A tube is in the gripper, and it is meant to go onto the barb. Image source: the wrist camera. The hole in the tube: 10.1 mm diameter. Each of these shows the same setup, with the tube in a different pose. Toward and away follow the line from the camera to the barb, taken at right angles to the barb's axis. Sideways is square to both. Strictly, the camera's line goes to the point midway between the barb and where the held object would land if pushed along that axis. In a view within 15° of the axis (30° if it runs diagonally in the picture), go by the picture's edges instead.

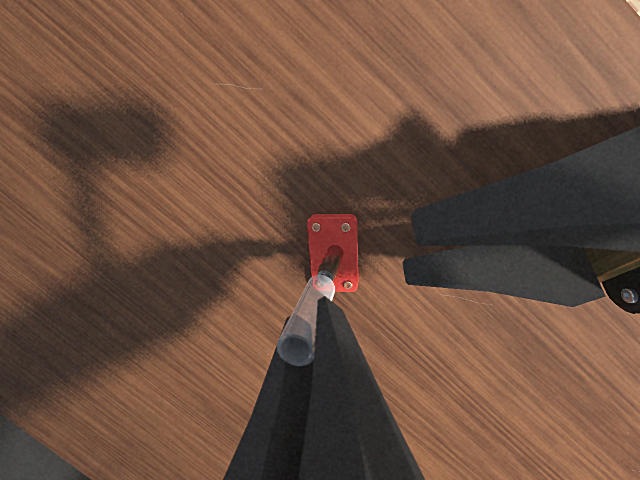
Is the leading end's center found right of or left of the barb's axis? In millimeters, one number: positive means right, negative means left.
0.0
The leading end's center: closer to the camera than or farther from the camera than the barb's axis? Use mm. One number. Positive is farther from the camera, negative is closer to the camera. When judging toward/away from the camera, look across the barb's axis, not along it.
0.0
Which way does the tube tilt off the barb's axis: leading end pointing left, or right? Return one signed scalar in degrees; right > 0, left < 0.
0
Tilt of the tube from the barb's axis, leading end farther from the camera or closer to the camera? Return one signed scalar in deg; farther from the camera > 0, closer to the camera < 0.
0

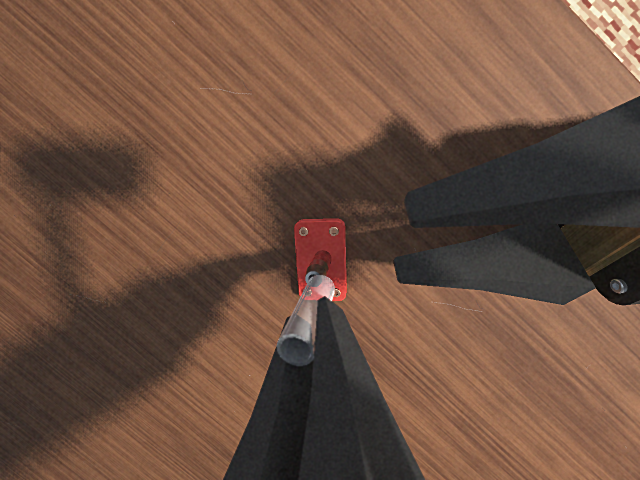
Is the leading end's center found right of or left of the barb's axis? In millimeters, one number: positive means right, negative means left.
4.4
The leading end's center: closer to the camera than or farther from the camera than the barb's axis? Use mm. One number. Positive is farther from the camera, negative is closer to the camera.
1.1
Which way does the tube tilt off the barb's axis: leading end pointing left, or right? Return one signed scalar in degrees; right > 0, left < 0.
1
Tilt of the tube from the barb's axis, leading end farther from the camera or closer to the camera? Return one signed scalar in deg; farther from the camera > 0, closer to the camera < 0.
-7

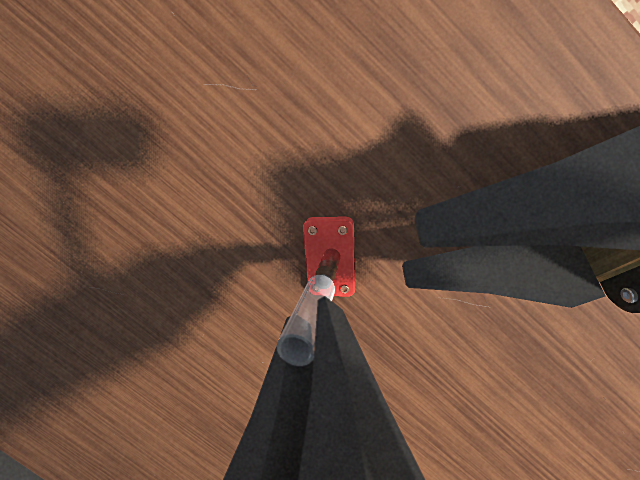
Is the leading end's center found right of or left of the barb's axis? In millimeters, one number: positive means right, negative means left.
0.0
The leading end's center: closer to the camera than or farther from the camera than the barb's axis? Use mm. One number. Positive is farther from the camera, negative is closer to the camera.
0.0
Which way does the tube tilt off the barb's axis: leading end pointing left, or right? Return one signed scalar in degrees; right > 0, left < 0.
2
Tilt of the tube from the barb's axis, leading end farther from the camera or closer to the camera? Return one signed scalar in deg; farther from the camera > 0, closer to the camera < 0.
-2

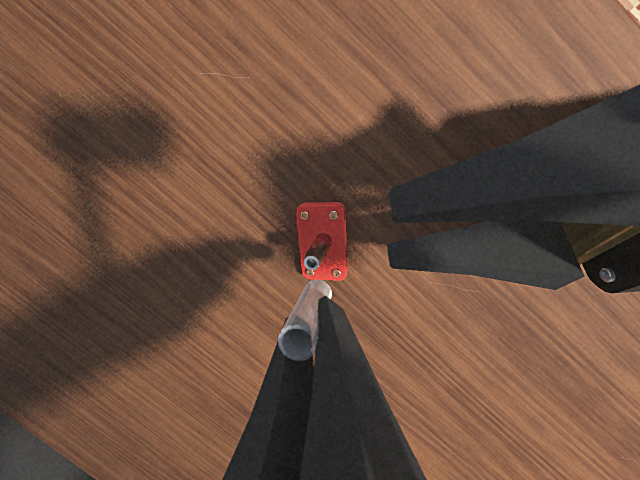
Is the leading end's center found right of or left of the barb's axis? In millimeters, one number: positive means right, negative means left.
8.5
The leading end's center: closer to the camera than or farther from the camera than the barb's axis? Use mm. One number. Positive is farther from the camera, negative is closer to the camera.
5.7
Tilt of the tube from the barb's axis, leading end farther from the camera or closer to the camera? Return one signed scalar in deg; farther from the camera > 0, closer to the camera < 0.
9

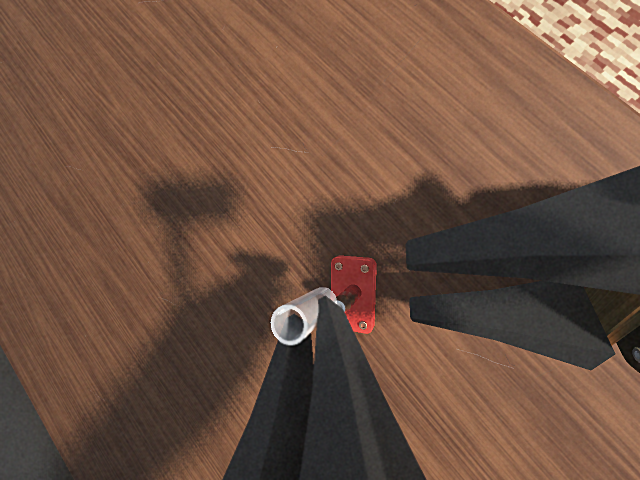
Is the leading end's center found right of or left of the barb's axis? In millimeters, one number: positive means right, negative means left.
0.0
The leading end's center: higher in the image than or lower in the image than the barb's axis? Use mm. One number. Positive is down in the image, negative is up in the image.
-10.0
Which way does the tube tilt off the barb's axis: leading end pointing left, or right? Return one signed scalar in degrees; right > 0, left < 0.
-6
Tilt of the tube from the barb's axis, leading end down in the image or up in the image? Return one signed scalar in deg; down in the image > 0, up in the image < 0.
7

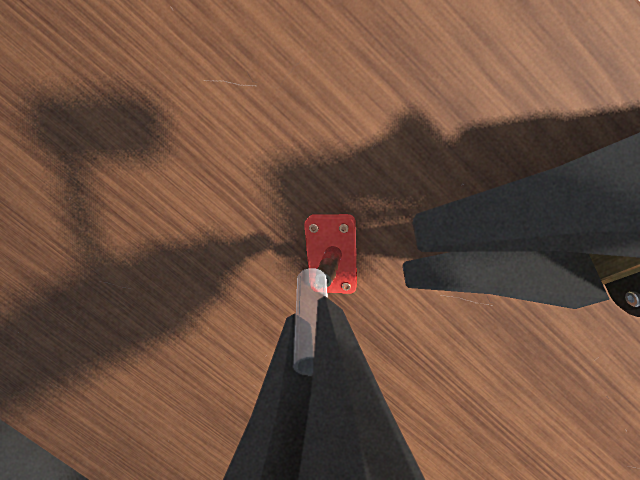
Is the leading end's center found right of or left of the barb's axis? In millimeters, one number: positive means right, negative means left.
-5.2
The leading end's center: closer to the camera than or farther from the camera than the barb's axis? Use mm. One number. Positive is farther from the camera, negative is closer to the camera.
-3.3
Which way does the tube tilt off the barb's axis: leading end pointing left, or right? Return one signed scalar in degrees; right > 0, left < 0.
-18
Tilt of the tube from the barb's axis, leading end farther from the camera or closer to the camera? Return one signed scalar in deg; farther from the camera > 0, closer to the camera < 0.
-11

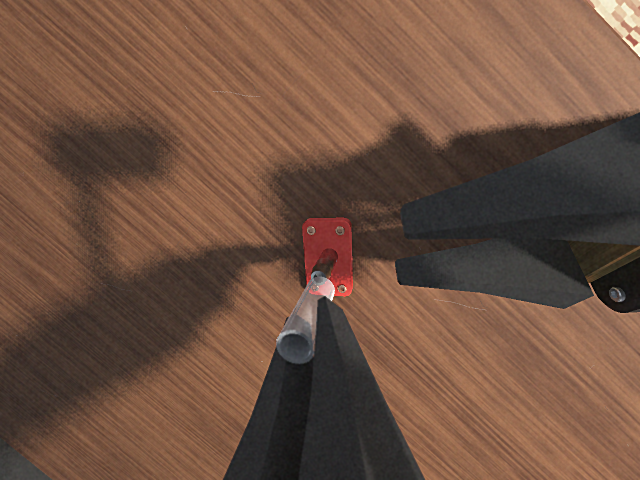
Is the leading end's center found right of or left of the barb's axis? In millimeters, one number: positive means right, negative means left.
3.1
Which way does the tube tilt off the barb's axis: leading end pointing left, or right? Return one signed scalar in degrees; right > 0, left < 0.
0
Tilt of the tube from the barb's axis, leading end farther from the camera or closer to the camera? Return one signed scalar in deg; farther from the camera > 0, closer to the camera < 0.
0
